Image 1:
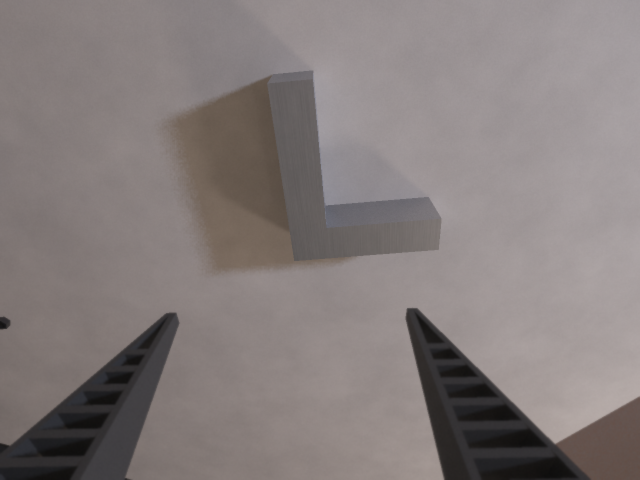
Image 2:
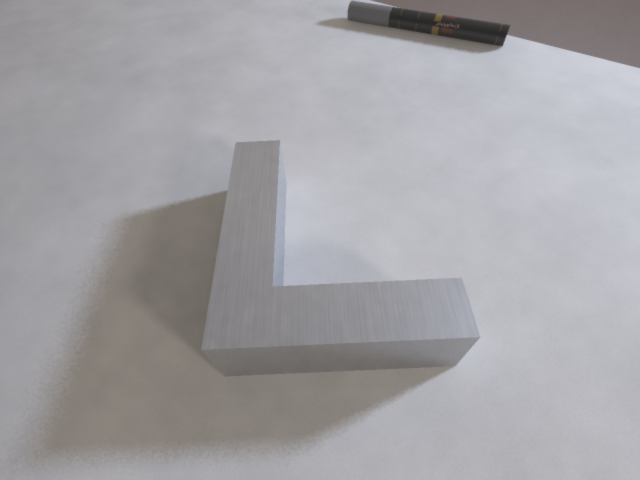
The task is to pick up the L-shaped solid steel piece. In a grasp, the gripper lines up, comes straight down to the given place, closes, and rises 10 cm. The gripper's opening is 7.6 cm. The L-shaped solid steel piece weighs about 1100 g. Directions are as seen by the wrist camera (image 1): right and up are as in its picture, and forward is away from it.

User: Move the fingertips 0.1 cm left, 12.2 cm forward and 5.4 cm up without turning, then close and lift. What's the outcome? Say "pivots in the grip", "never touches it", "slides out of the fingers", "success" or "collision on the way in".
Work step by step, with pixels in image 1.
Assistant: Open fingertips: (247, 197) and (362, 195)
Their height above the table: 1.3 cm
Way in: clear.
The fingers overlap it by 1.9 cm from their tips.
Width at the pads: 2.4 cm
Once gripped, the pads press on it head-on.
Weight: about 1100 g
Center of mass: (335, 195), 2.0 cm horizontally from the middle of where it's gripped
The pads can hold that.
Answer: success

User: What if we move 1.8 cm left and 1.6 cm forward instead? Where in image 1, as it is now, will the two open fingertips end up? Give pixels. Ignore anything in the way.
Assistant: (146, 309) and (348, 304)

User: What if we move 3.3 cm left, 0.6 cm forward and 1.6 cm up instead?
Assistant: (90, 268) and (307, 263)

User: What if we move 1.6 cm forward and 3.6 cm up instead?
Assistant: (194, 213) and (396, 208)

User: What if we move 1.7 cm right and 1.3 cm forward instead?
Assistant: (236, 310) and (443, 306)
